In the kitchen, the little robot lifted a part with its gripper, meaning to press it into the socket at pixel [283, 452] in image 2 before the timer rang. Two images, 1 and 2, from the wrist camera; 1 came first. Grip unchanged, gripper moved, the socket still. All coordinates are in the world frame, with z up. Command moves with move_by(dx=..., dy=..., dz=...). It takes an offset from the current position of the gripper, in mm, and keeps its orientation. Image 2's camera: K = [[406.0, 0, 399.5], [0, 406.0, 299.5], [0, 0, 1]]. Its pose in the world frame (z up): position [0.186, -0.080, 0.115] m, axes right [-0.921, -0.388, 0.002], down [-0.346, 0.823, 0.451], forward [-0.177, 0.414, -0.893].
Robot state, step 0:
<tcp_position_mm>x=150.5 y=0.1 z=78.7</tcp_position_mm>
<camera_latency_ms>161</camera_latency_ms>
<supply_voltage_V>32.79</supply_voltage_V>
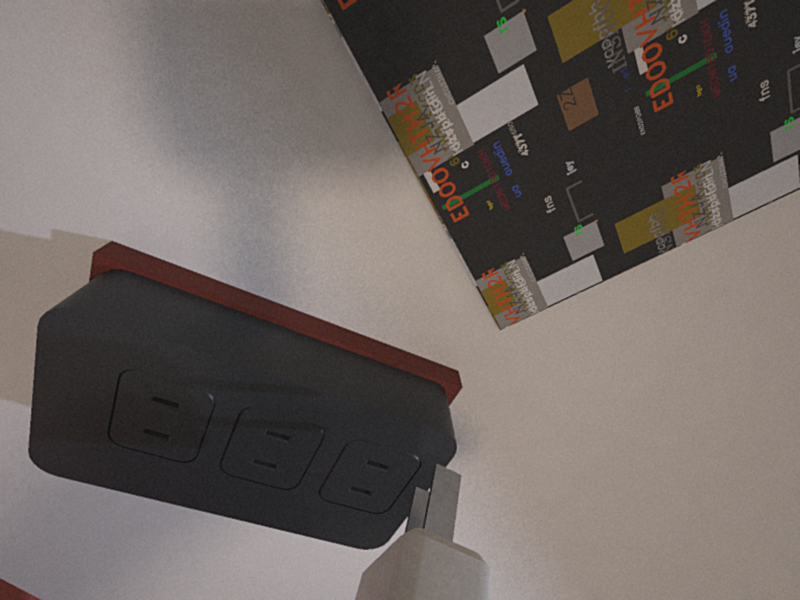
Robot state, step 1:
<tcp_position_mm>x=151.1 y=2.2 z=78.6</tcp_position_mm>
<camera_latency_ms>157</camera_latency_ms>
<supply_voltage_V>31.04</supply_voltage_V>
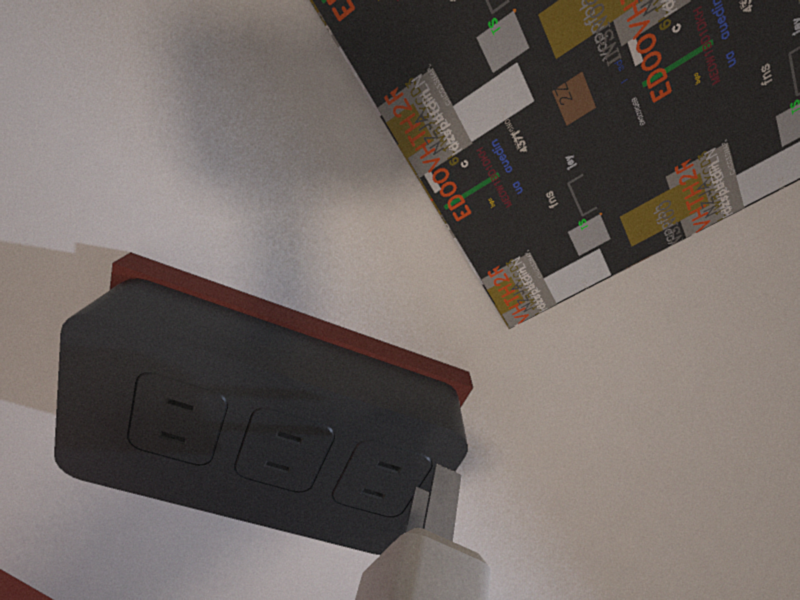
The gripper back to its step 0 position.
move_by(dx=-0.6, dy=-2.1, dz=0.1)

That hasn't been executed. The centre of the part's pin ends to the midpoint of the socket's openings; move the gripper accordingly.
move_by(dx=35.7, dy=25.2, dz=-17.3)

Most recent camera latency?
157 ms
